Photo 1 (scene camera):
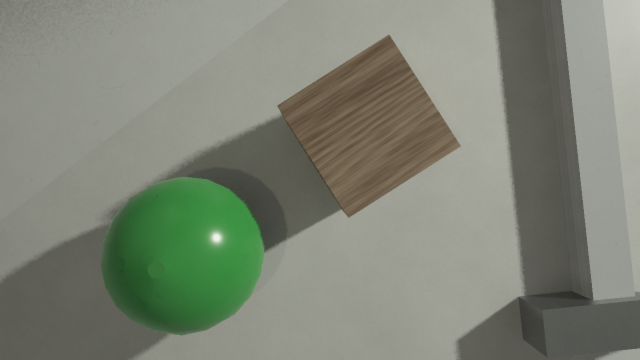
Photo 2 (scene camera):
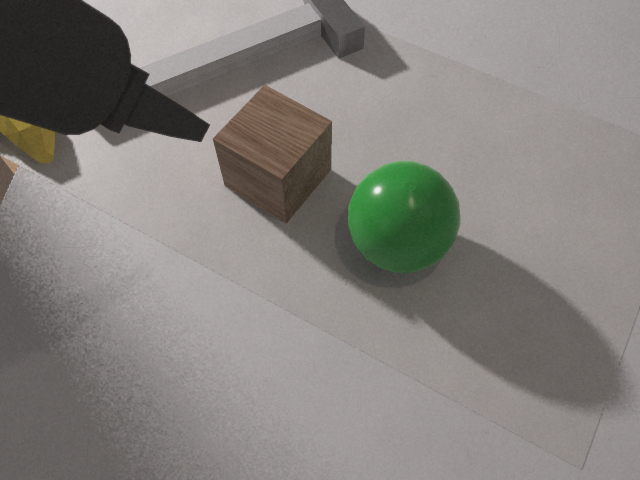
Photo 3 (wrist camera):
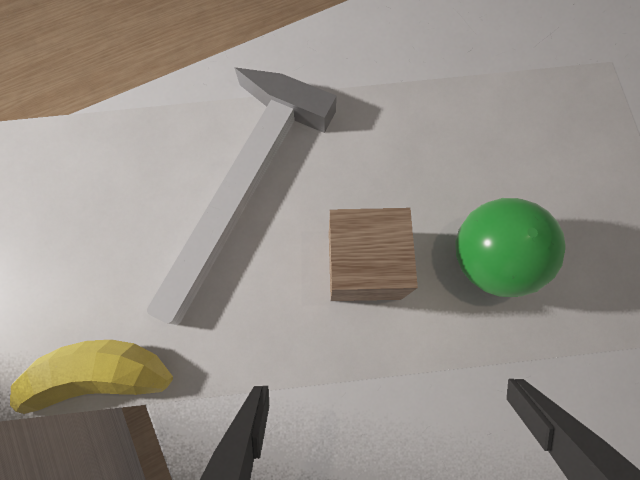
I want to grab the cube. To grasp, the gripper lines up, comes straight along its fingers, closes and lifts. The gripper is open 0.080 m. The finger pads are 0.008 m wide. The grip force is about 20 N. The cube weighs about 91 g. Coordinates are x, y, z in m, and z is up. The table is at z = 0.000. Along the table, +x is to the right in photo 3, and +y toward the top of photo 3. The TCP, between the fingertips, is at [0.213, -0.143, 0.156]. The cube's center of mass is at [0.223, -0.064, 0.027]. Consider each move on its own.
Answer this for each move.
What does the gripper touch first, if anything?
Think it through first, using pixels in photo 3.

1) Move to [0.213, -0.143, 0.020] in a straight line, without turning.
Path of the gripper's tip: [387, 391] to [355, 374]
Height above the table: 0.156 m to 0.020 m
Nothing is in the way.
Answer: Nothing

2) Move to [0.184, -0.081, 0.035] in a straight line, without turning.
Path of the gripper's tip: [387, 391] to [312, 278]
Height above the table: 0.156 m to 0.035 m
After 0.118 m, a finger hits the cube at [385, 288].
Answer: The cube

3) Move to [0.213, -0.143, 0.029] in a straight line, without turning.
Path of the gripper's tip: [387, 391] to [357, 375]
Height above the table: 0.156 m to 0.029 m
Nothing is in the way.
Answer: Nothing
